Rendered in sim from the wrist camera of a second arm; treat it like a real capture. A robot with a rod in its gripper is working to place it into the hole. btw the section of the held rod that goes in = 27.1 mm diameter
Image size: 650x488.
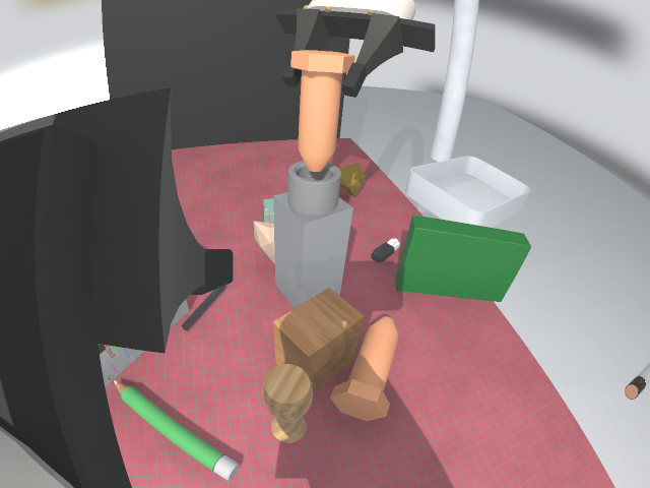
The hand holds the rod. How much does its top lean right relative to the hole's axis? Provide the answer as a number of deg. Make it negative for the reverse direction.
0
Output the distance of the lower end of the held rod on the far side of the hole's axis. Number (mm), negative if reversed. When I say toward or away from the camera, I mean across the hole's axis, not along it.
0
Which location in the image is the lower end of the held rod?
(315, 168)
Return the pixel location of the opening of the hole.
(315, 170)
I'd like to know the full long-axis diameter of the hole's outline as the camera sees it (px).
37
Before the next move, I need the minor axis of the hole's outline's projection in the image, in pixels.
16
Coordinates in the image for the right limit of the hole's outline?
(333, 172)
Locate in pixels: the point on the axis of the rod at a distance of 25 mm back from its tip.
(317, 137)
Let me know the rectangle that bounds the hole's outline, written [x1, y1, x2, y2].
[296, 163, 333, 179]
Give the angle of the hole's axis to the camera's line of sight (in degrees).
65
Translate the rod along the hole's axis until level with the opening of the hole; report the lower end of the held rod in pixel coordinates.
(315, 170)
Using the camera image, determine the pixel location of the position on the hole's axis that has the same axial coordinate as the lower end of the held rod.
(315, 168)
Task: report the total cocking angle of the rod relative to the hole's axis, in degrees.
1
